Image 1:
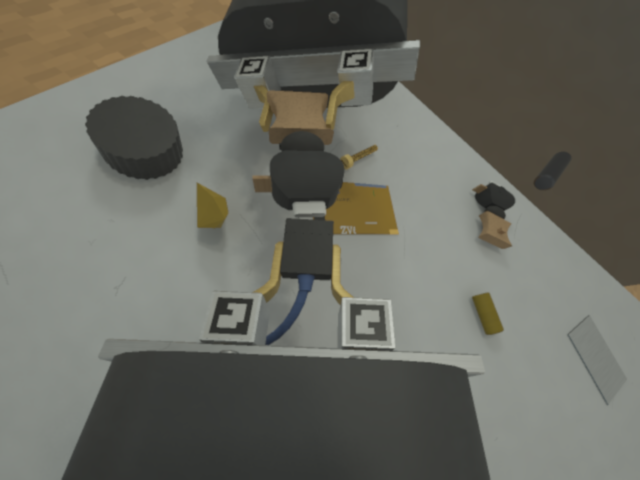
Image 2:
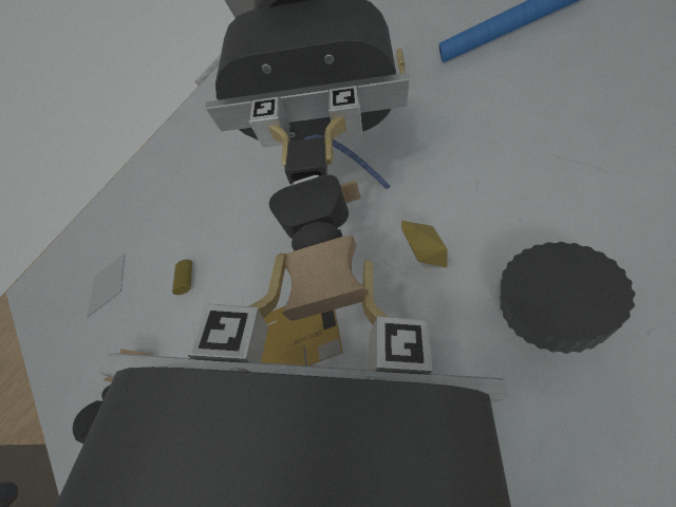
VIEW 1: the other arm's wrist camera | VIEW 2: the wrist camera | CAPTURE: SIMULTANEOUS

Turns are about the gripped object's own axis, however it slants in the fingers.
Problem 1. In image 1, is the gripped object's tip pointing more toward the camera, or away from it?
Toward
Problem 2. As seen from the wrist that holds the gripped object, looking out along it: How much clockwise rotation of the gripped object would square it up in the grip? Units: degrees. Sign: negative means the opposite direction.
17
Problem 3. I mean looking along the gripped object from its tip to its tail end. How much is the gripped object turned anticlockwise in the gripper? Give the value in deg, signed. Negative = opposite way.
-17
